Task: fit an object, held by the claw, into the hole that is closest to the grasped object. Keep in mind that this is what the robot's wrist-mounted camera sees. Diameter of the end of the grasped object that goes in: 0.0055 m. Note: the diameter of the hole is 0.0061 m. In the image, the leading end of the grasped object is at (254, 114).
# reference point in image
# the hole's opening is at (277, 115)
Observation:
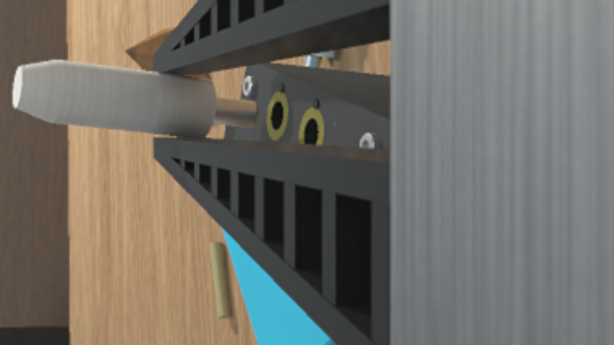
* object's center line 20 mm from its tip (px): (161, 103)
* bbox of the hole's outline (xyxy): [271, 100, 283, 130]
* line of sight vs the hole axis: 65°
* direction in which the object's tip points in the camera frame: [0.96, 0.11, 0.25]
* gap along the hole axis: 6.6 mm
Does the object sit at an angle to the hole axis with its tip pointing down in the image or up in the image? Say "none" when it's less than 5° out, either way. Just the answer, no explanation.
none
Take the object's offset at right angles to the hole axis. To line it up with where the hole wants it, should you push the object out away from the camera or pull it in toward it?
Push out
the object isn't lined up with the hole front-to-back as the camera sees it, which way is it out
forward, toward the camera
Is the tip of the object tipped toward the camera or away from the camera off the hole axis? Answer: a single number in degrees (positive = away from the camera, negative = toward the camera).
2
